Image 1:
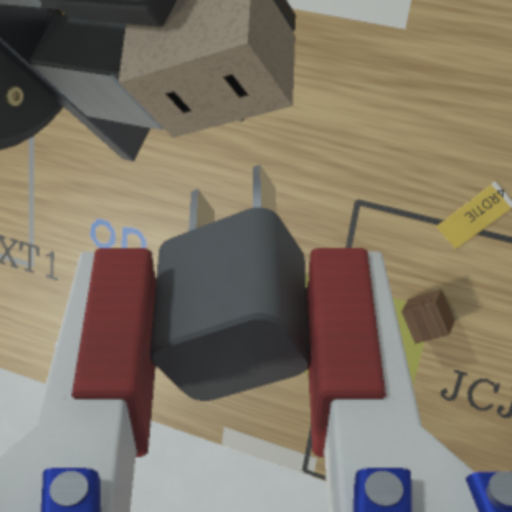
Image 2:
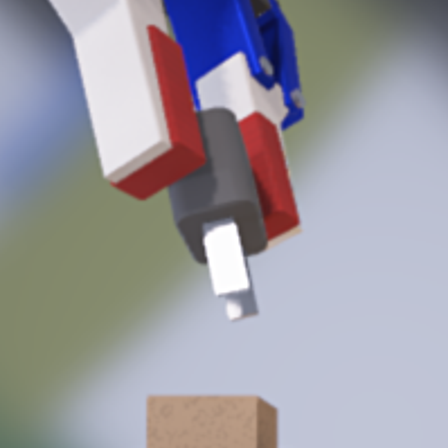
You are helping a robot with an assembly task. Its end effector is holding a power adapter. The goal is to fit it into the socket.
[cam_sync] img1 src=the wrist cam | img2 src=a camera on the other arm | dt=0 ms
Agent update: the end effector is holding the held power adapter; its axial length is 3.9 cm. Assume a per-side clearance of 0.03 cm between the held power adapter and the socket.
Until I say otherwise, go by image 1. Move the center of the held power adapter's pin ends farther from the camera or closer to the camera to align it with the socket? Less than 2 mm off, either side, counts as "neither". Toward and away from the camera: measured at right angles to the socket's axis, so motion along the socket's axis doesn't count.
neither

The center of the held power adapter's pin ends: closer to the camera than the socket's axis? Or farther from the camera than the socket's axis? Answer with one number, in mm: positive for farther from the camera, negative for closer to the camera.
-0.5

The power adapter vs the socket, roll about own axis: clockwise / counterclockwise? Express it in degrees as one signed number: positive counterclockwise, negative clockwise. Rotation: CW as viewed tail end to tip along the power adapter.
0.8

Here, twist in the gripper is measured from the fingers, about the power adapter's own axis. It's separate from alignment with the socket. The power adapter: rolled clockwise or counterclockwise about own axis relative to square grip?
counterclockwise

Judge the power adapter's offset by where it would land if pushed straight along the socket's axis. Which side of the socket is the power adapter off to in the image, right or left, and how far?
Right, 6.2 mm

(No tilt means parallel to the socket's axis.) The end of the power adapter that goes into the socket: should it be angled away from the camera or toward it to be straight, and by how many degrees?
Toward the camera, 17.2°

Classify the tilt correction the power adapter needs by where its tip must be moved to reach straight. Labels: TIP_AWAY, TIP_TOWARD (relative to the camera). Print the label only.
TIP_TOWARD

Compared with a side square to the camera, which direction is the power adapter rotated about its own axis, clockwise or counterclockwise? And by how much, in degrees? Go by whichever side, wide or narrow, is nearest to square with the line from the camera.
28.8 degrees counterclockwise
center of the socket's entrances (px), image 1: (206, 94)
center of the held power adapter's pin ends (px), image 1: (233, 188)
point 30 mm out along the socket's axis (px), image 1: (195, 232)
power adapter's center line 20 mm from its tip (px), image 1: (231, 268)
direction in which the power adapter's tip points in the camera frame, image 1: [0.00, -0.77, 0.63]
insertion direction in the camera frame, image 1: [0.05, -0.92, 0.38]
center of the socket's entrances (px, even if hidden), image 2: (218, 402)
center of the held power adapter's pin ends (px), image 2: (239, 306)
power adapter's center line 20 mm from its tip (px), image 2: (221, 221)
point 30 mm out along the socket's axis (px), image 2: (220, 253)
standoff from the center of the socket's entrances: 20.6 mm
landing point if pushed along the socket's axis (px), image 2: (238, 405)
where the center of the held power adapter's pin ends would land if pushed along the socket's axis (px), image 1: (239, 95)
